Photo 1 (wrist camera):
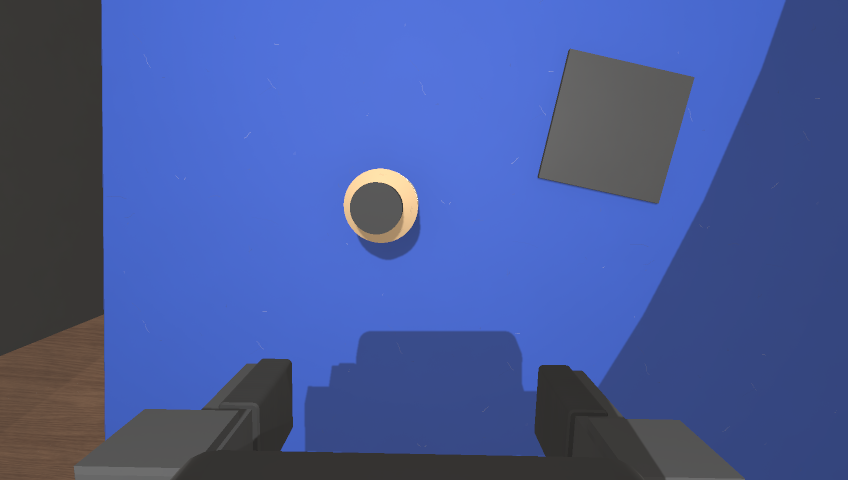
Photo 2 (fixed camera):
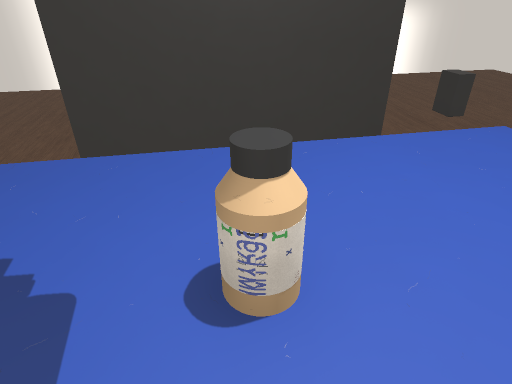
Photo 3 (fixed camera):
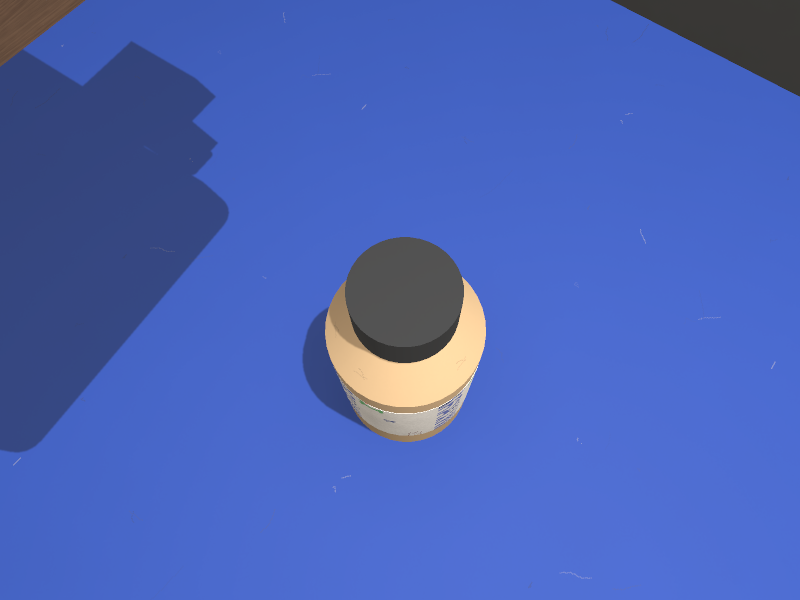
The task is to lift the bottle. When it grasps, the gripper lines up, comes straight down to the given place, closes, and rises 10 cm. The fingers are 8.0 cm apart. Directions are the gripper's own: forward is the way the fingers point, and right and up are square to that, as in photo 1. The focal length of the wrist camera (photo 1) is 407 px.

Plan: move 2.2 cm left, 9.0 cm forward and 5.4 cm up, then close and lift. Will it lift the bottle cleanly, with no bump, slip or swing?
No.

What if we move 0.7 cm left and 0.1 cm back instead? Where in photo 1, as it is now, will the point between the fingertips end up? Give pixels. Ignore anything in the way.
(391, 398)

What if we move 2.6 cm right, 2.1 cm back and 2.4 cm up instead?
(511, 357)

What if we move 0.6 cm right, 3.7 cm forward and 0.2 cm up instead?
(430, 347)

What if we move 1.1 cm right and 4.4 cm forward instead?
(440, 345)

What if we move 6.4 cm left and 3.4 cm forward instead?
(259, 351)

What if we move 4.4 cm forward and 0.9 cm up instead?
(416, 326)

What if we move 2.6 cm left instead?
(334, 395)

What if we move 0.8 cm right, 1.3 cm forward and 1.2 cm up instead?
(439, 347)
